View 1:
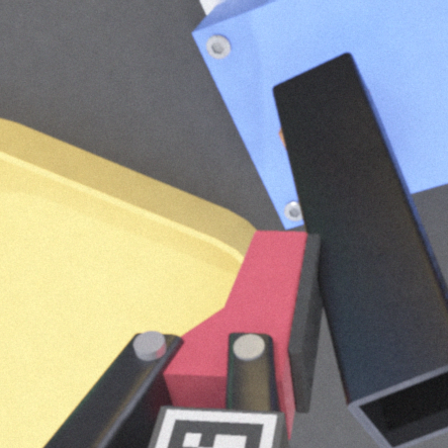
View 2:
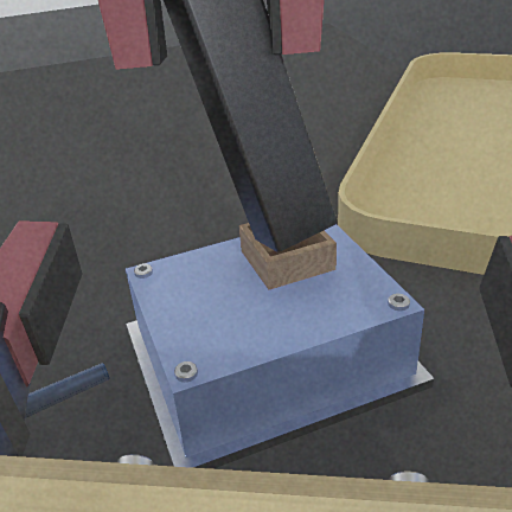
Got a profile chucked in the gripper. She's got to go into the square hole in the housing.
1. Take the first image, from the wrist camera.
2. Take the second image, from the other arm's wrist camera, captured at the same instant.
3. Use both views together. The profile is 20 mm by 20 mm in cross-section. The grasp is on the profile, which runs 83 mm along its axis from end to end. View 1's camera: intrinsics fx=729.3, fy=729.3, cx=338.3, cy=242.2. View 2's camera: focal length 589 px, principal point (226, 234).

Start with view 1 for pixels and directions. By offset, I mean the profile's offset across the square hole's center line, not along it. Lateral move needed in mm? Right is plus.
6.3 mm
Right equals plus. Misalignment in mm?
-6.3 mm
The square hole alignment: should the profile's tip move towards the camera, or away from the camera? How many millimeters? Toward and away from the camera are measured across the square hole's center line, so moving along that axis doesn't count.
22.4 mm away
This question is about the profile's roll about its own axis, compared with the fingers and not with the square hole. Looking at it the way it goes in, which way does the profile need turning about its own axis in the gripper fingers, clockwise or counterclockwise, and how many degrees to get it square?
19.3° clockwise
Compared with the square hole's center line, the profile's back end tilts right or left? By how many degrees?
18.9 deg right
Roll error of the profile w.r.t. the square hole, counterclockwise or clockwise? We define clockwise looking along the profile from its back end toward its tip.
counterclockwise
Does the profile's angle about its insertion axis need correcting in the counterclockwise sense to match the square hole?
No.
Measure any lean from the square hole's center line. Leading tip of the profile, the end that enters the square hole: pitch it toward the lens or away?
Away
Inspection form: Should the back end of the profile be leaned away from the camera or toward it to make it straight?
The back end should be leaned 10.6° toward the camera.
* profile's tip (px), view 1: (326, 101)
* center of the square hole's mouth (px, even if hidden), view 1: (338, 161)
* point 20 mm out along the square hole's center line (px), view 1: (331, 197)
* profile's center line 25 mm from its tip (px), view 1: (348, 170)
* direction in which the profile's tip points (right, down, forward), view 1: [-0.20, -0.71, 0.67]
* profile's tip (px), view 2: (294, 231)
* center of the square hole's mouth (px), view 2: (286, 233)
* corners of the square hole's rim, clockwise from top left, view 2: (246, 226), (300, 211), (327, 240), (270, 256)
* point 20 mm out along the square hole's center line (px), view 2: (284, 181)
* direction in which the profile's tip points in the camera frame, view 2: [0.36, 0.89, 0.29]
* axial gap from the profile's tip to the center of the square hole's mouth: 15.7 mm
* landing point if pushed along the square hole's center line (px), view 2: (296, 273)
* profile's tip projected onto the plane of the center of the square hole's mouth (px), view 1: (332, 77)
